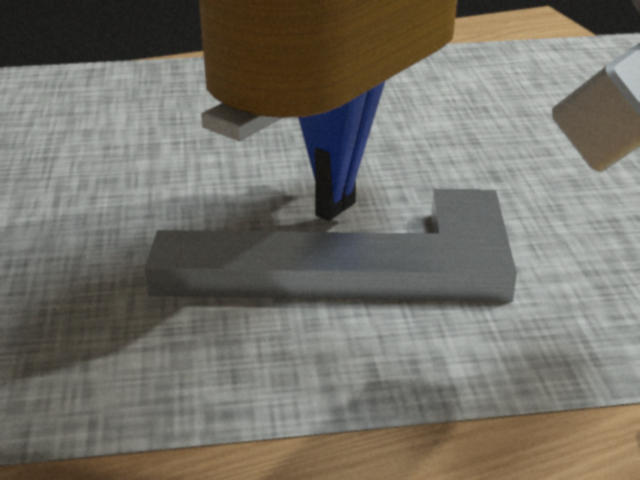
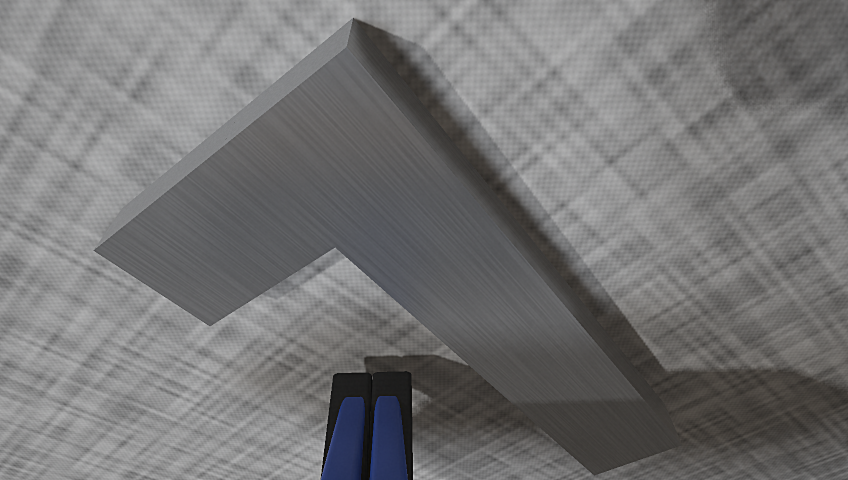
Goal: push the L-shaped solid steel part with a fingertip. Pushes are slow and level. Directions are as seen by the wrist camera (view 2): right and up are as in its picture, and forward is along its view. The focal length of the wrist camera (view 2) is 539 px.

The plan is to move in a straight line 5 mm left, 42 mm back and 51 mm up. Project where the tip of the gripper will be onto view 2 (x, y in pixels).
(322, 143)

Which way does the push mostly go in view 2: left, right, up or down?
up

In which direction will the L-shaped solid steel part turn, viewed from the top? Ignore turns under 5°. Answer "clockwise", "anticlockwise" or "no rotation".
clockwise
